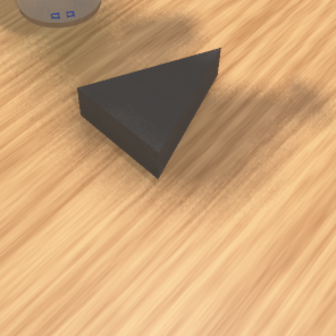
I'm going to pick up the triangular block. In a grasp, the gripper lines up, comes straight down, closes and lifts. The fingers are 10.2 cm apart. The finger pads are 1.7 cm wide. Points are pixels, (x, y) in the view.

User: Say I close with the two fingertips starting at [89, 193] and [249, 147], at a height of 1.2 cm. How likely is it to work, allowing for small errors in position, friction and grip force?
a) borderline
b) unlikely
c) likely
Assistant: a
